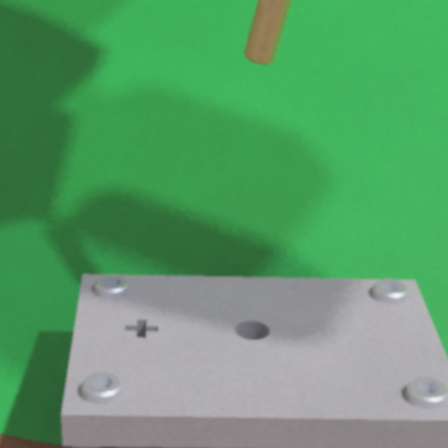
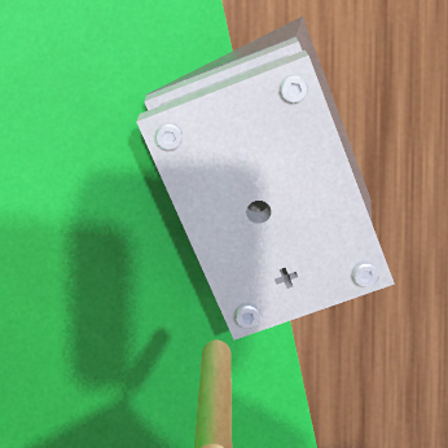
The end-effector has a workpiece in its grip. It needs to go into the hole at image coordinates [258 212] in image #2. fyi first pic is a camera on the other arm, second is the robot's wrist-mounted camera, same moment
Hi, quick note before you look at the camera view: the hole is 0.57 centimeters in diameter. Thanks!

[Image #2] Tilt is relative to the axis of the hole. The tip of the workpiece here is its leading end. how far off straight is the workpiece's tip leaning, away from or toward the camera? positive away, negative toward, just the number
+12°
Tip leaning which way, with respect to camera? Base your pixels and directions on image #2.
Away from the camera.
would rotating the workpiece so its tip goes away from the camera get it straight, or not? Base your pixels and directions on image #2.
no
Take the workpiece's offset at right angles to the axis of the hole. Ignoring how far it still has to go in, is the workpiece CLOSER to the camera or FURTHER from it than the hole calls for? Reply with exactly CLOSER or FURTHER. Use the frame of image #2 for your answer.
FURTHER
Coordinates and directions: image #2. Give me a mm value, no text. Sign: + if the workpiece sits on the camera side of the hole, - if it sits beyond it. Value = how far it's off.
-4
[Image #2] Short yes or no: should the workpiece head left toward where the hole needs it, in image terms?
No
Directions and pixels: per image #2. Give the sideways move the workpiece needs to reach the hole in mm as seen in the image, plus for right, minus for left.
+10 mm
